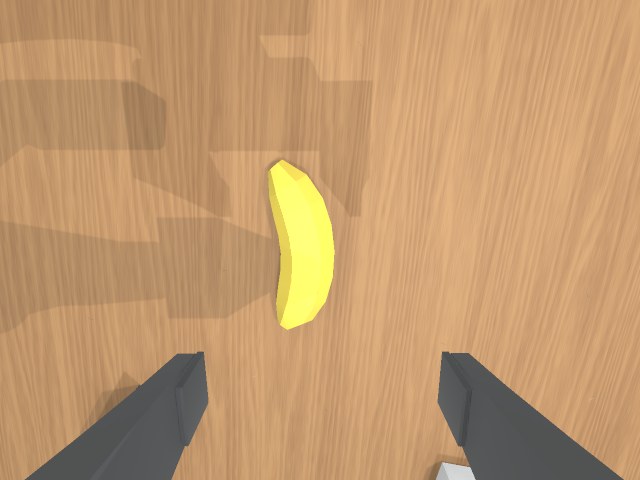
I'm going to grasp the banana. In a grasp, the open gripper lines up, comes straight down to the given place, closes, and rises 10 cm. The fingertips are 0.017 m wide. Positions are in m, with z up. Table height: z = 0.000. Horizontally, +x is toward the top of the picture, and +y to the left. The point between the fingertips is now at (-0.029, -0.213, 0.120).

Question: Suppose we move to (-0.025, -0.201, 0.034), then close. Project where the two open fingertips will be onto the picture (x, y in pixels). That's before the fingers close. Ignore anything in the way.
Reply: (236, 270) and (364, 269)

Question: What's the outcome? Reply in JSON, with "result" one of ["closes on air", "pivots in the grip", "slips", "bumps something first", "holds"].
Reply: {"result": "closes on air"}

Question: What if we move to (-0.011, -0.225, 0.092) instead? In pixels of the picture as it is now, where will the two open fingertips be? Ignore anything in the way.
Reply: (262, 285) and (451, 285)

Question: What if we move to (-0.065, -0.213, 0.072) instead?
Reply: (247, 379) and (398, 379)

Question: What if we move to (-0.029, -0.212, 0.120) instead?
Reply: (202, 376) and (435, 376)

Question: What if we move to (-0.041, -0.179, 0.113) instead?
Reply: (112, 394) and (323, 394)

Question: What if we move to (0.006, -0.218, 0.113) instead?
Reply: (223, 255) and (459, 254)

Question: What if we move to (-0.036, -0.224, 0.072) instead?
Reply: (270, 321) and (428, 321)
